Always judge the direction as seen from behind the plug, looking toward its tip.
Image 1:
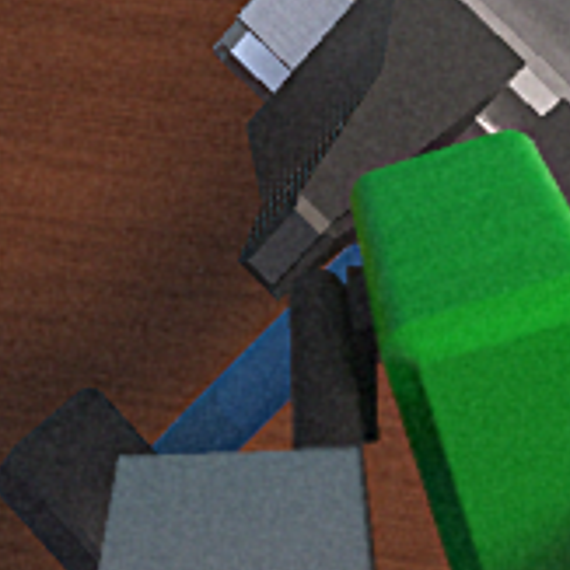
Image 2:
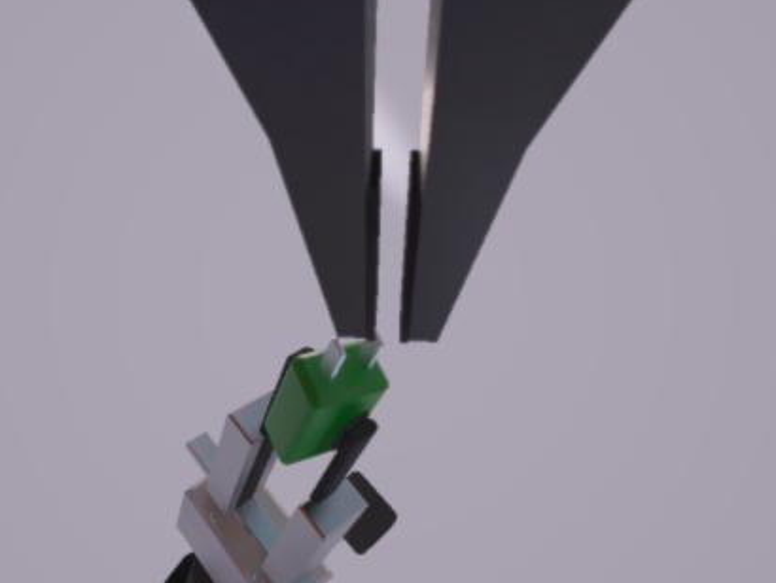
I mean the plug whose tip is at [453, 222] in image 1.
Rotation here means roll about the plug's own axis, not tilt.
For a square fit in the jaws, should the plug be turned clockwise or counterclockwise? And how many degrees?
15.6 deg clockwise

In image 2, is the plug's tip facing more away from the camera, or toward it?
Toward

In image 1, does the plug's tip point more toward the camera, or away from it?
Away
